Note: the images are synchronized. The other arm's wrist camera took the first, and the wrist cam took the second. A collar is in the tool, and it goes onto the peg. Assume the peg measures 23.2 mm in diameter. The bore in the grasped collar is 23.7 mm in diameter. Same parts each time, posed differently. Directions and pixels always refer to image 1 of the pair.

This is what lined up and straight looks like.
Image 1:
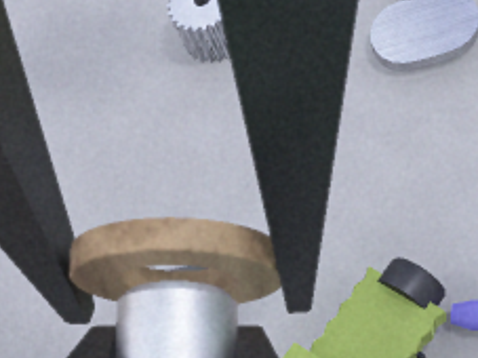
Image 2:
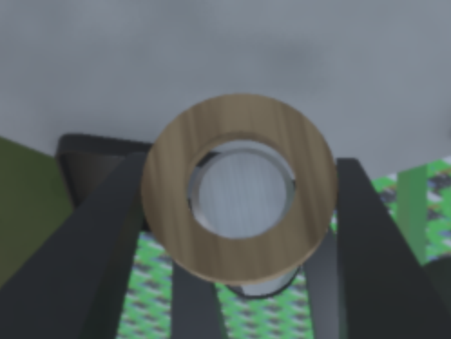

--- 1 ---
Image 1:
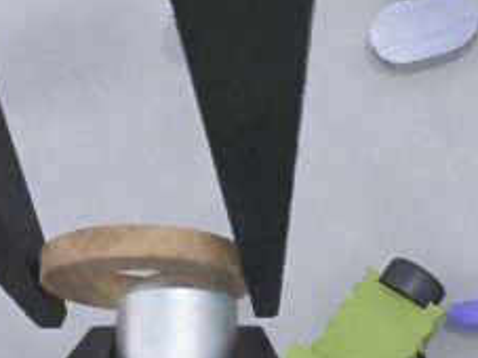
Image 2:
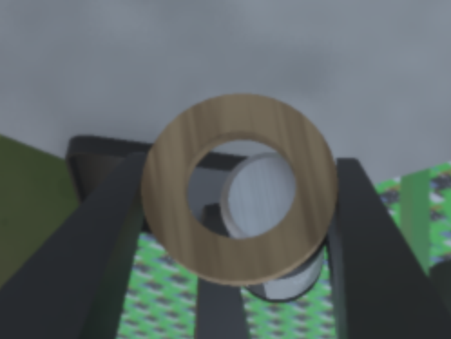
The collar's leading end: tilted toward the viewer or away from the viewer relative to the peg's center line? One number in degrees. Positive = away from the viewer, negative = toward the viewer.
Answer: 0
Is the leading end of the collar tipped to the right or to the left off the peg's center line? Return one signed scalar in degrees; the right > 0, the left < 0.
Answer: 0
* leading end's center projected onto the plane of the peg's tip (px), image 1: (146, 297)
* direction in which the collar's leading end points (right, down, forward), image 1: [0.00, 0.98, -0.21]

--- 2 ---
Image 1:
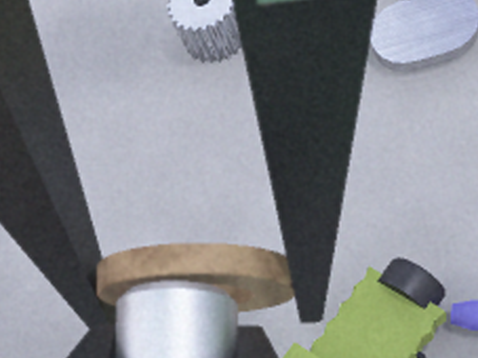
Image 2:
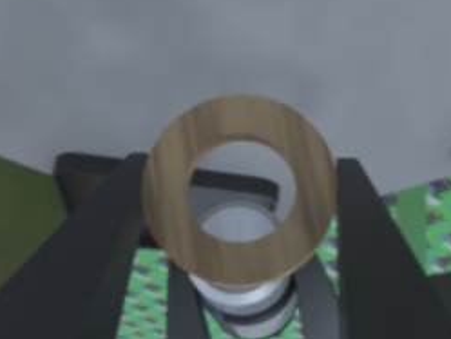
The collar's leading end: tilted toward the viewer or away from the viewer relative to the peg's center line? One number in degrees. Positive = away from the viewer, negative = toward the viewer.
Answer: 3
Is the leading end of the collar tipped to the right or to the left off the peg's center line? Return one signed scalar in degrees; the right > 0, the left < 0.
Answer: 1
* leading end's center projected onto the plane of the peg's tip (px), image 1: (197, 309)
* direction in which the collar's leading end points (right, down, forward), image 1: [0.02, 0.99, -0.15]

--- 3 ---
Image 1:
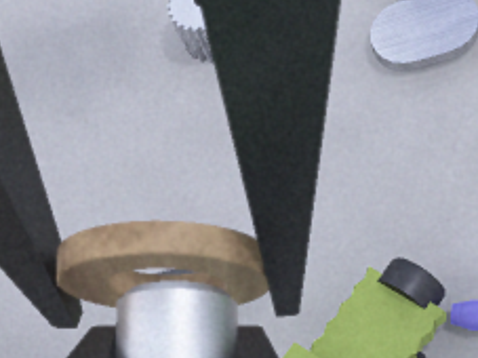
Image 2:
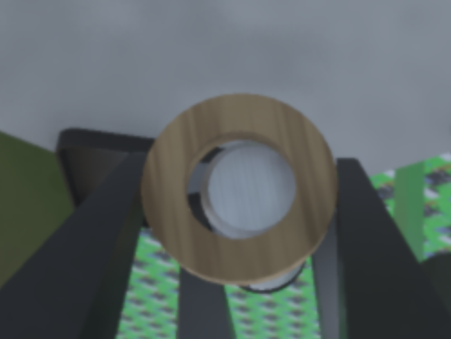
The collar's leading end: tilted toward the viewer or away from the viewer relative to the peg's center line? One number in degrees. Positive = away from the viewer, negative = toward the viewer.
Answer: 0
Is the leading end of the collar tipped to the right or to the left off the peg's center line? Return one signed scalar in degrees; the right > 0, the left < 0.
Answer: 0
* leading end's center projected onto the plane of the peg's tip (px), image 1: (165, 293)
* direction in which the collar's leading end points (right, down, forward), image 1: [0.00, 0.98, -0.21]

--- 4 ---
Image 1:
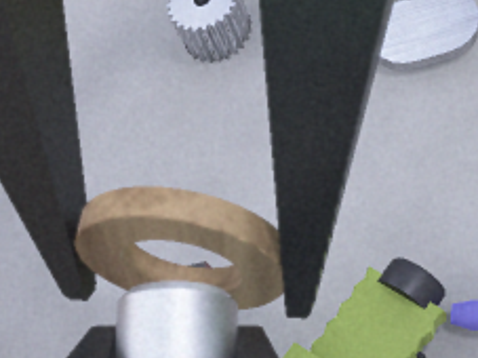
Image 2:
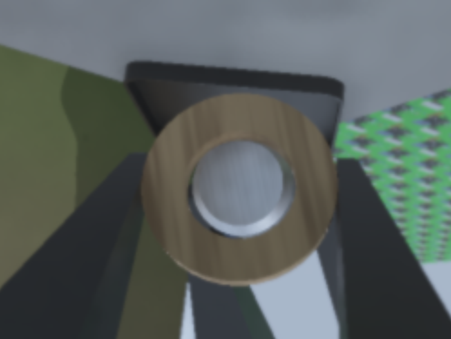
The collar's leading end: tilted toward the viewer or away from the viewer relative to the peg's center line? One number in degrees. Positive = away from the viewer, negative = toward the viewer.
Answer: -7
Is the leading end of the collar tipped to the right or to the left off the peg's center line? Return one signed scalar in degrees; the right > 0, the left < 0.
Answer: -10
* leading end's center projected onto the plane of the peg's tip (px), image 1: (180, 291)
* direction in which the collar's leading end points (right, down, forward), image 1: [-0.17, 0.93, -0.33]
